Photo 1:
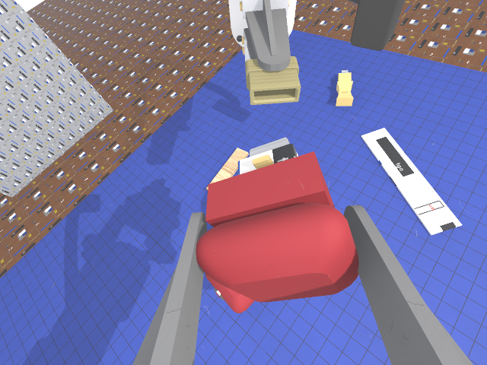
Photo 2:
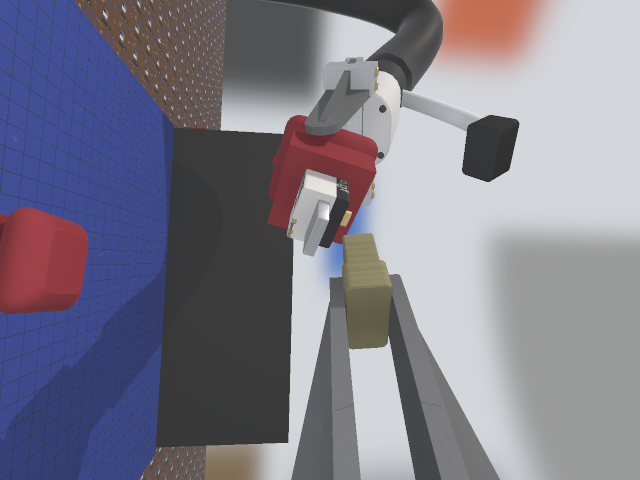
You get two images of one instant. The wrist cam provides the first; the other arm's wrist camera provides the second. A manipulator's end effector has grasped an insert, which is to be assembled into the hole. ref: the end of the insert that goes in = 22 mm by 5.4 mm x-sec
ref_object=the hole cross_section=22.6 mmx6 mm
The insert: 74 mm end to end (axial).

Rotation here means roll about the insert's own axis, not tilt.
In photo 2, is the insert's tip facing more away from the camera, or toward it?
toward
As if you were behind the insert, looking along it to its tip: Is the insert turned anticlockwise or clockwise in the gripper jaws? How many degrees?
anticlockwise, 22 degrees
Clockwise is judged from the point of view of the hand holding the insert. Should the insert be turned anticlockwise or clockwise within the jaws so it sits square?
clockwise
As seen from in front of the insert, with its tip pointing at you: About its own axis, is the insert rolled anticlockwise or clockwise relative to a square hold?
clockwise
